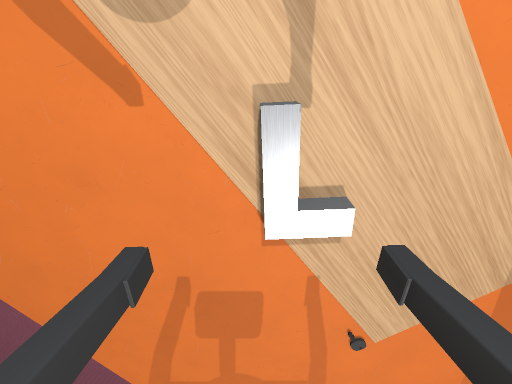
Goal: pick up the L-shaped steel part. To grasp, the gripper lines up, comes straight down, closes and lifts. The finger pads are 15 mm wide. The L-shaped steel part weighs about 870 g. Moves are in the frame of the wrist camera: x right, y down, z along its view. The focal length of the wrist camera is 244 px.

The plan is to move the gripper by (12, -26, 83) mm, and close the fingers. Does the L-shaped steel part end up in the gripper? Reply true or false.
false
